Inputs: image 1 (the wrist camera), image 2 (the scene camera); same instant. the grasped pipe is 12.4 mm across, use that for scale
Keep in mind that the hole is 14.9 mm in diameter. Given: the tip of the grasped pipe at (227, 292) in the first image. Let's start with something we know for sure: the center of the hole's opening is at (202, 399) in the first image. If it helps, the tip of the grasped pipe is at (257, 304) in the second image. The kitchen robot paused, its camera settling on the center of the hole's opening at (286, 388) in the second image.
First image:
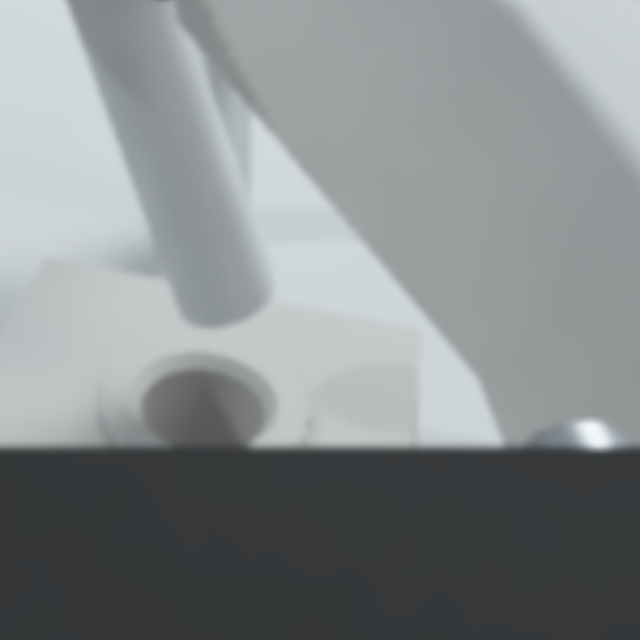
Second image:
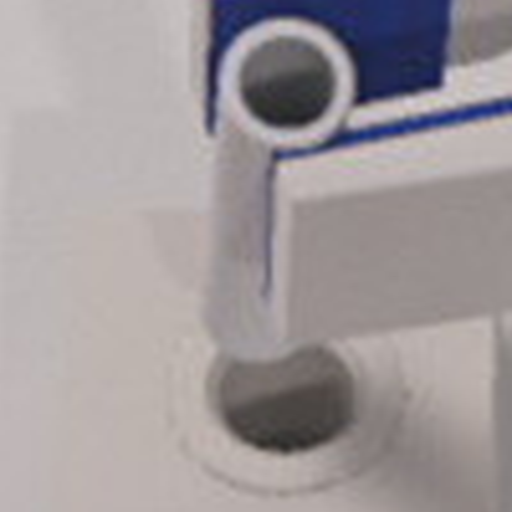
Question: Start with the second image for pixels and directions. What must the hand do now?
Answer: Tilt the grasped pipe's upper end 4° to the left and 19° away from the viewer, pivoting on its tip. Move the grasped pipe 2.1 mm to the right and 2.5 mm toward the viewer. Then slide it straight in.
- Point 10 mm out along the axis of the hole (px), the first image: (204, 321)
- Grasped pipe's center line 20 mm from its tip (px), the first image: (173, 142)
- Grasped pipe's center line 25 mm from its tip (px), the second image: (266, 238)
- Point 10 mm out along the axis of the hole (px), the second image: (281, 336)
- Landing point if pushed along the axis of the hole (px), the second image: (264, 371)
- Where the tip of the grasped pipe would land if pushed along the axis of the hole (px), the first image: (225, 390)

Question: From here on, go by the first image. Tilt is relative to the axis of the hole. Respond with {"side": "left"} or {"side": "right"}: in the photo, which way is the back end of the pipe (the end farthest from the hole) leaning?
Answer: {"side": "left"}

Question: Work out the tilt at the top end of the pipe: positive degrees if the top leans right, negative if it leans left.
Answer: -19°

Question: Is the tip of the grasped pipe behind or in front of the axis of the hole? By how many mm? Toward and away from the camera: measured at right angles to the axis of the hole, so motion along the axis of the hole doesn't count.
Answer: Behind, 1.9 mm

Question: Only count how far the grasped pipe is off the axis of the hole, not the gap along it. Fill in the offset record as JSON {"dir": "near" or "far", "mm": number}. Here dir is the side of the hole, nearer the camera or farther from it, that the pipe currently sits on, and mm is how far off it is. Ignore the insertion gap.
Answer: {"dir": "far", "mm": 1.9}
